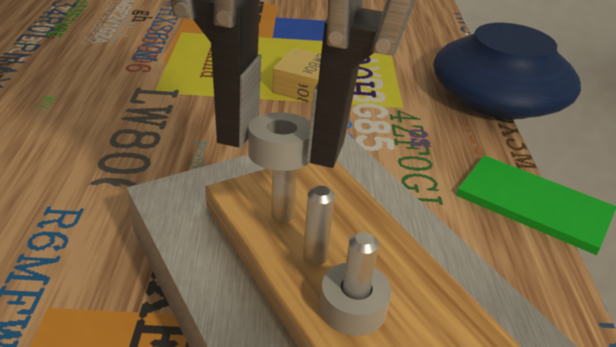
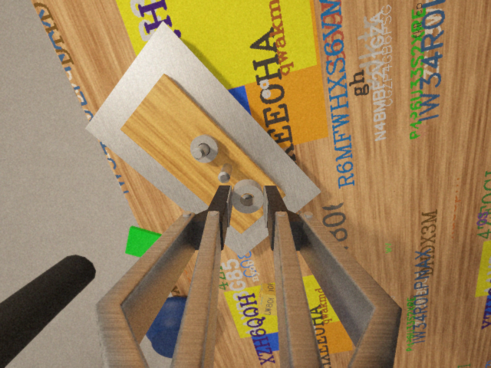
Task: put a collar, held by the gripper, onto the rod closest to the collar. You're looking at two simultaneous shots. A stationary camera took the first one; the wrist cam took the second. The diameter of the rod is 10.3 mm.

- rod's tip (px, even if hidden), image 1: (285,150)
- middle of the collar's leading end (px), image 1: (280,154)
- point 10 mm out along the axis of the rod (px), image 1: (286,130)
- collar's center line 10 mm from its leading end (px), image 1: (281,131)
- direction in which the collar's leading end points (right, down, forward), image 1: [-0.07, 0.85, 0.53]
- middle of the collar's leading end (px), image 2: (247,193)
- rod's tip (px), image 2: (247,200)
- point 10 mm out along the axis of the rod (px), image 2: (247,205)
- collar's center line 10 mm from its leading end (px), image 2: (247,198)
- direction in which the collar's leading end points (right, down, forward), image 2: [-0.02, -0.41, 0.91]
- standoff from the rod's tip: 4.1 mm
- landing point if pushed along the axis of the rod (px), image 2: (247,191)
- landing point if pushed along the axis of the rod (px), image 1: (280,162)

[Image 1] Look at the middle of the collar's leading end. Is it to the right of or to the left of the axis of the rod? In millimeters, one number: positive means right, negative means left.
-1.9

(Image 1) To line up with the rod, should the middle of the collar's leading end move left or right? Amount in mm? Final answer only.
1.9 mm right

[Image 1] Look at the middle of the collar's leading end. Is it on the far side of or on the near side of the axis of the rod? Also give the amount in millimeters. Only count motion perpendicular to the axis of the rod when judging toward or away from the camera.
8.4 mm to the near side

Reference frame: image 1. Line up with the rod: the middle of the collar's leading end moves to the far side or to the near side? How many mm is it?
8.4 mm to the far side

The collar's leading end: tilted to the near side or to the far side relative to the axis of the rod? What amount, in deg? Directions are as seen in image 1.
5 deg to the near side

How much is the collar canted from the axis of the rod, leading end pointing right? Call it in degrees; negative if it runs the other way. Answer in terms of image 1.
-1
